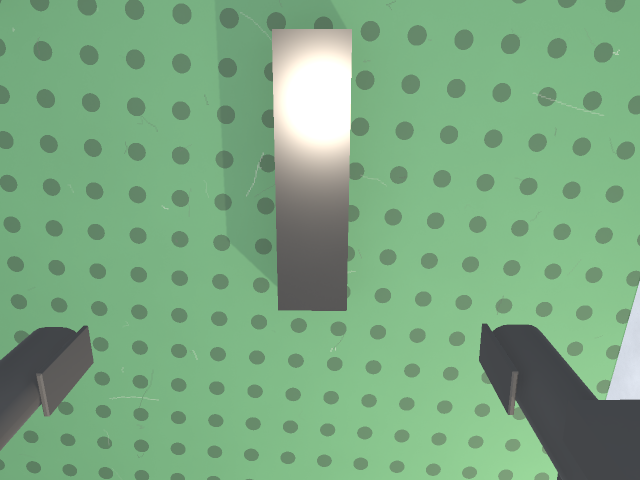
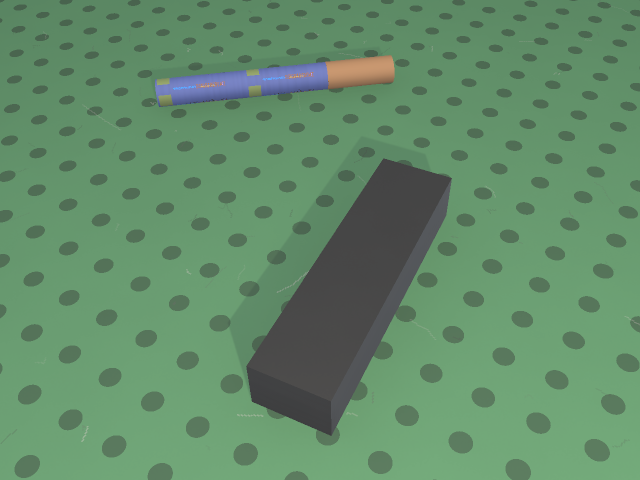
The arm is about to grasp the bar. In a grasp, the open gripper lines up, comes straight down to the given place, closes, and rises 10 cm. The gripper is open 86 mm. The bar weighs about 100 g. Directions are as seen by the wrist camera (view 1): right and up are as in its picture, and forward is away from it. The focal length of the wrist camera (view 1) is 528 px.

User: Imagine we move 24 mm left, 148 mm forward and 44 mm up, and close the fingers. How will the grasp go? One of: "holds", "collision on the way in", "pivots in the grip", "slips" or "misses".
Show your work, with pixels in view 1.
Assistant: Open fingertips: (170, 199) and (341, 197)
Their height above the table: 11 mm
Way in: a finger hits the bar at (348, 210).
Answer: collision on the way in
